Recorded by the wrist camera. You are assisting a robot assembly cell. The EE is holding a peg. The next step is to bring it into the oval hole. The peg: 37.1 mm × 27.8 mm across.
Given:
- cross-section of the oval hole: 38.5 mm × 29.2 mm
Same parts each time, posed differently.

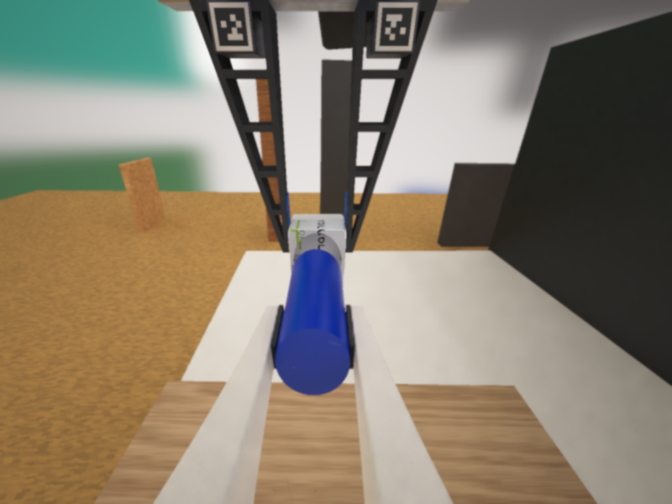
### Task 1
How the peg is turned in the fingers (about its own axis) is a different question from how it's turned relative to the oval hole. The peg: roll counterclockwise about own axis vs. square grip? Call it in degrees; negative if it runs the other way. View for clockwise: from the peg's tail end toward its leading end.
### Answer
0
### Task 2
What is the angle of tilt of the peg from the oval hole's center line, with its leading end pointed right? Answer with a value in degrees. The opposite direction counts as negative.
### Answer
0
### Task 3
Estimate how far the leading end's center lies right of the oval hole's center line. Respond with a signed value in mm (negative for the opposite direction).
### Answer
0.0
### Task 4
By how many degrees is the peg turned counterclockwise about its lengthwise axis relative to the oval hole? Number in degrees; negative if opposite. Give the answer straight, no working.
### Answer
0

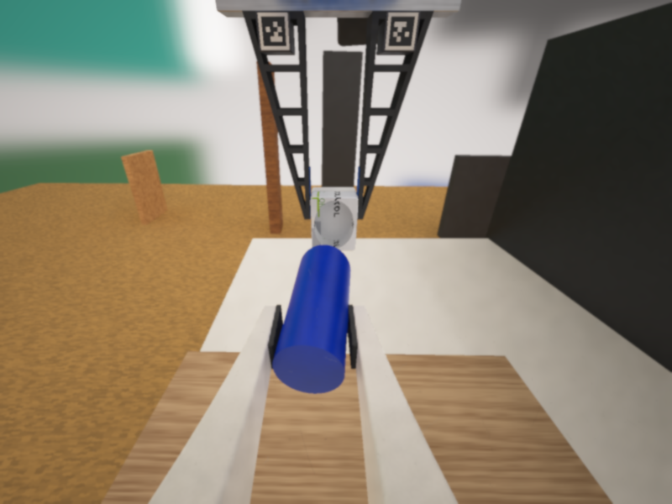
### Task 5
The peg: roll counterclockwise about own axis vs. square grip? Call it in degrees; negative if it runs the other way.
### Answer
-3
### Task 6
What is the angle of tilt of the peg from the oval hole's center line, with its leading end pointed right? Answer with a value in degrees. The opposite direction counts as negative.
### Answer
7
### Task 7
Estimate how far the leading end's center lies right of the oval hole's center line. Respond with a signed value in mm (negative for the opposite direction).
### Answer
-6.6
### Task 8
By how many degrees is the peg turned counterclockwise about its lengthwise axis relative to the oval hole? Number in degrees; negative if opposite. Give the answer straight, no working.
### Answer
-3

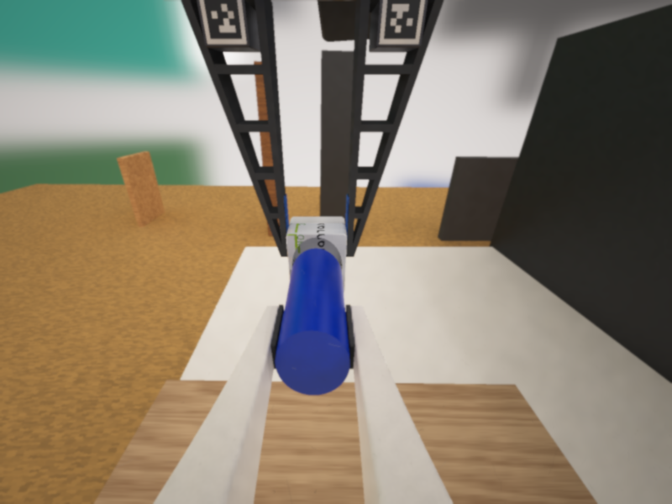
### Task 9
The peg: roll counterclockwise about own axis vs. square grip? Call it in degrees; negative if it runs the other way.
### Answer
0
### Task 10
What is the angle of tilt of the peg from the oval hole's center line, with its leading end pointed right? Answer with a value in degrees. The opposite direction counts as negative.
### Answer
0
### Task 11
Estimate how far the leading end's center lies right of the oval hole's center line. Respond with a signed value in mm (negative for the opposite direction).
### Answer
0.0
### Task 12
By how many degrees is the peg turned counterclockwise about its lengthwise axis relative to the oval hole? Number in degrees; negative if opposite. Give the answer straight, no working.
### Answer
0

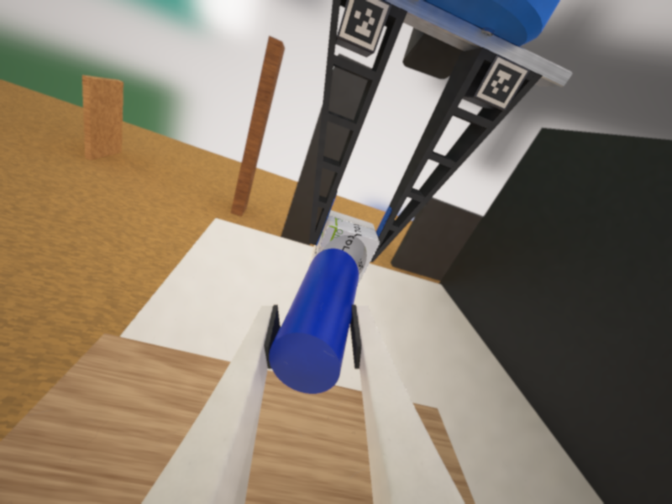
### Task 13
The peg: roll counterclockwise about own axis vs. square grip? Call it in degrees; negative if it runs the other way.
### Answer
-9
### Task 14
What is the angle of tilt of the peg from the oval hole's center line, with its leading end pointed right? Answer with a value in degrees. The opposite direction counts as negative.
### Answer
13
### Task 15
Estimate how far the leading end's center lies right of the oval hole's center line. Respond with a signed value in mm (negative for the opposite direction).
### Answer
-5.8
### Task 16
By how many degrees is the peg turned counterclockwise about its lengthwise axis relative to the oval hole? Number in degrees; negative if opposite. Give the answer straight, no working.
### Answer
10

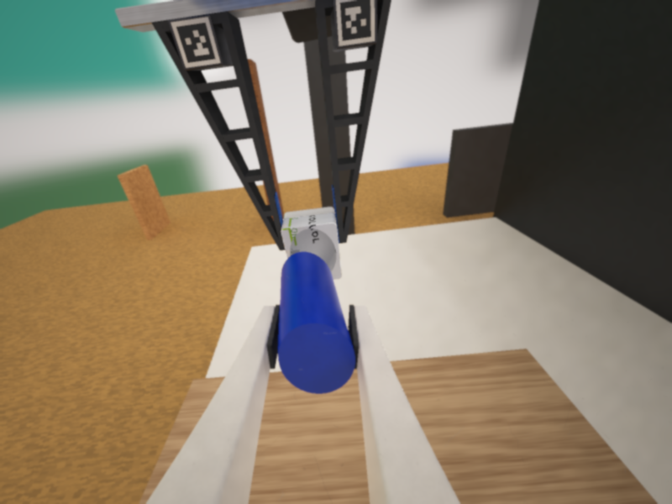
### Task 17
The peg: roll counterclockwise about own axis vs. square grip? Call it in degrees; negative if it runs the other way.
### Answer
16
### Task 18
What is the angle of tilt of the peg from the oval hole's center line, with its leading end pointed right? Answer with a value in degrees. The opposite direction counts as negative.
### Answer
-5
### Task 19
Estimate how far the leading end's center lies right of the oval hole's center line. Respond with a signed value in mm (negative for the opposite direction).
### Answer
-3.2
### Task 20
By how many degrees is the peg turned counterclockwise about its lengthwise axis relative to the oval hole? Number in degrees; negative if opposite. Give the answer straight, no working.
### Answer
9

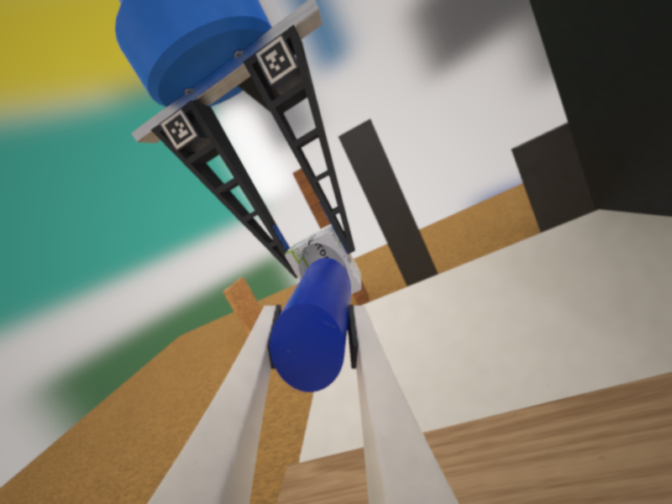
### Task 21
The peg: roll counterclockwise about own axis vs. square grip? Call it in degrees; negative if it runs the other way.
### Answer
-2
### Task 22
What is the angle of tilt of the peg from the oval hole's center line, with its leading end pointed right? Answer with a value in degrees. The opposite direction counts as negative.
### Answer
1
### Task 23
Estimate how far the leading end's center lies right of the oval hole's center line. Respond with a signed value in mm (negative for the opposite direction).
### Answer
4.8
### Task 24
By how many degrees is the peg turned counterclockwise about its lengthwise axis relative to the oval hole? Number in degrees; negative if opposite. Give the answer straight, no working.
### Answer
-30
